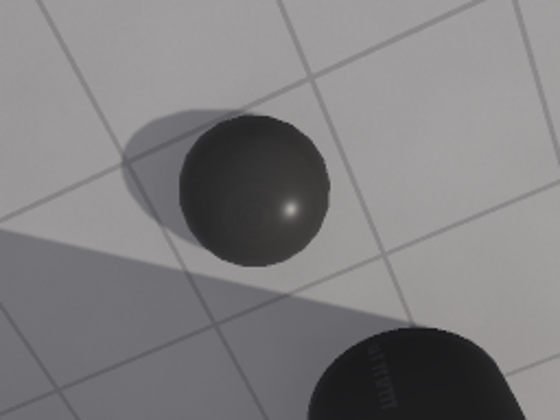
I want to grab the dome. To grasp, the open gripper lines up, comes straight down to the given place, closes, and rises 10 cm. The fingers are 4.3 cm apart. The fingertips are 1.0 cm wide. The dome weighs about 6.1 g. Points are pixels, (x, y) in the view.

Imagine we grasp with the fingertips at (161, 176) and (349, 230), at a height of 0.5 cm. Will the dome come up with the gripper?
Yes
